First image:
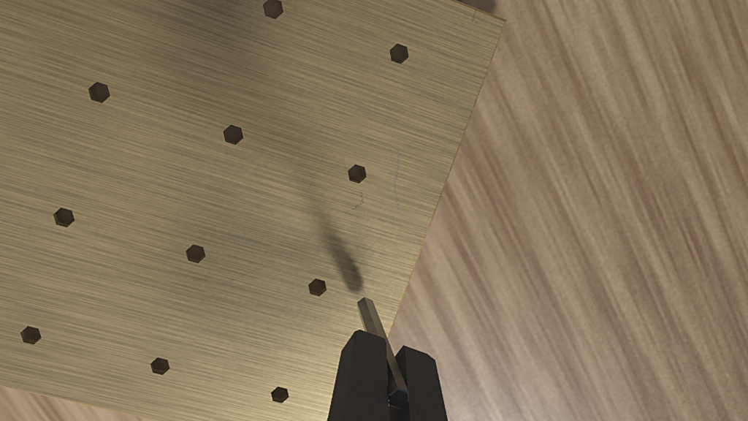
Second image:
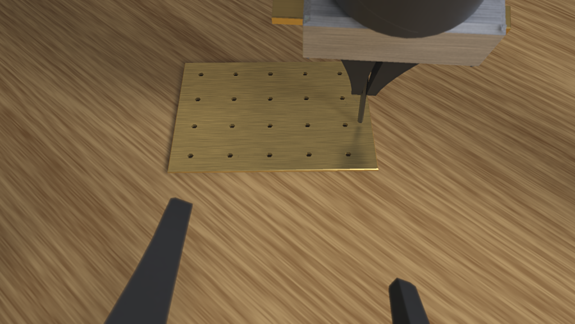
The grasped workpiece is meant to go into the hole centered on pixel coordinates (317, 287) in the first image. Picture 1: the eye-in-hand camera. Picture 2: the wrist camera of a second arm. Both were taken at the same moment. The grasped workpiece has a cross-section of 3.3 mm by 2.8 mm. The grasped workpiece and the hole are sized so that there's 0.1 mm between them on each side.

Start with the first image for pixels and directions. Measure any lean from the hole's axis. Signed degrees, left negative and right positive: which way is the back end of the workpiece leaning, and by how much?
-2°

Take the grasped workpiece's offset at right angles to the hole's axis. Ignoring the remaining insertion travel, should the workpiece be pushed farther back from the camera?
No.

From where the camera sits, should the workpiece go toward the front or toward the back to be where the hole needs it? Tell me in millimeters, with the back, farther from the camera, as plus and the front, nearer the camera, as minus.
-5.4 mm

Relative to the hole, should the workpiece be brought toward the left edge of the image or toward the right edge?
It should be brought toward the left edge.

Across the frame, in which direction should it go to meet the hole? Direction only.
left

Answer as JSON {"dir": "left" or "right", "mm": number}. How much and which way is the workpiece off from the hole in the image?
{"dir": "right", "mm": 7.0}
